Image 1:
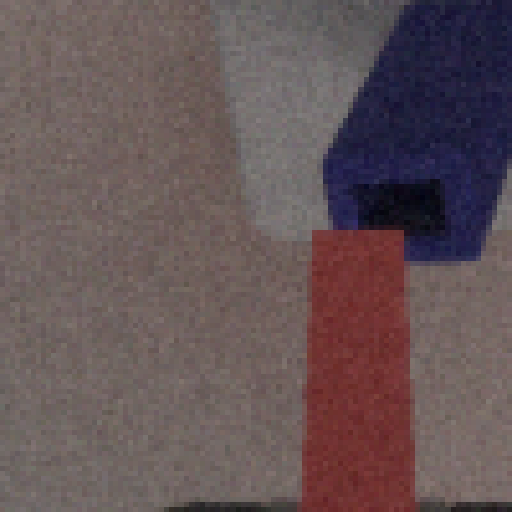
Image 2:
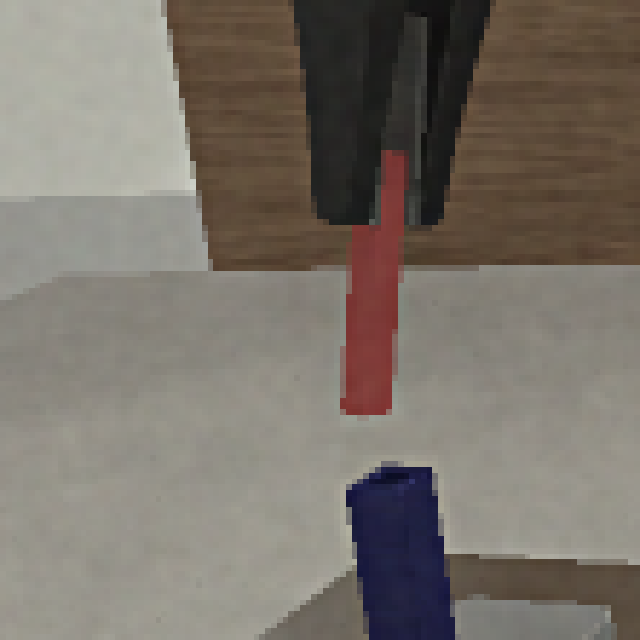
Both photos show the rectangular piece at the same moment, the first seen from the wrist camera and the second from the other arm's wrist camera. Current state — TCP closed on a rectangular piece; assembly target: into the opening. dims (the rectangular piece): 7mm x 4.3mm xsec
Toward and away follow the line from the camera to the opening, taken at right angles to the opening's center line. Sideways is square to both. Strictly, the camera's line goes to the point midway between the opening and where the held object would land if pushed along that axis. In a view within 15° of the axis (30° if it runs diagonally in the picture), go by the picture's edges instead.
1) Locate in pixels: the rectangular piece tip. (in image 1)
(358, 254)

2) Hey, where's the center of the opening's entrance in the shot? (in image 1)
(399, 211)

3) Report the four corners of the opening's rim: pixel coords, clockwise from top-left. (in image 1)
(351, 186), (440, 181), (448, 237), (360, 241)

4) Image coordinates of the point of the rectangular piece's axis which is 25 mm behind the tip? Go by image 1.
(358, 475)

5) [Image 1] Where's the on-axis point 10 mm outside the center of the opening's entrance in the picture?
(374, 270)

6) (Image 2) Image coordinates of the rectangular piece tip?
(366, 412)

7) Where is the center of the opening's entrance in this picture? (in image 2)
(389, 477)

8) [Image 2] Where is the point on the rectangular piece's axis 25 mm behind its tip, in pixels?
(375, 255)

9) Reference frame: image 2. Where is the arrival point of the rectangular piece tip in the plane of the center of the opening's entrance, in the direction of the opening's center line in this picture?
(376, 478)

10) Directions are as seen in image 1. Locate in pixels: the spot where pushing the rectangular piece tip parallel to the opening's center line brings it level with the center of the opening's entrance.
(387, 189)

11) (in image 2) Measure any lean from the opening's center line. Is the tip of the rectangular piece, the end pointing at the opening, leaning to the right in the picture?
No

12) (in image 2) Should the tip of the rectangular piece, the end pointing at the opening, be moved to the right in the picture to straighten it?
Yes

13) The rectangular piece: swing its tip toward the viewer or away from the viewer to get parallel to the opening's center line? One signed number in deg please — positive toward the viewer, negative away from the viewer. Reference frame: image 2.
-6

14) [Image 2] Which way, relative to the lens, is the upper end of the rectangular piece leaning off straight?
Away from the lens

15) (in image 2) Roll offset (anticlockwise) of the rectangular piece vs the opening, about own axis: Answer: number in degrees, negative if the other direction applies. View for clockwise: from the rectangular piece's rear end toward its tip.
-10

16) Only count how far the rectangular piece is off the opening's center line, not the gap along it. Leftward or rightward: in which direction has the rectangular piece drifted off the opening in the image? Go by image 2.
Leftward
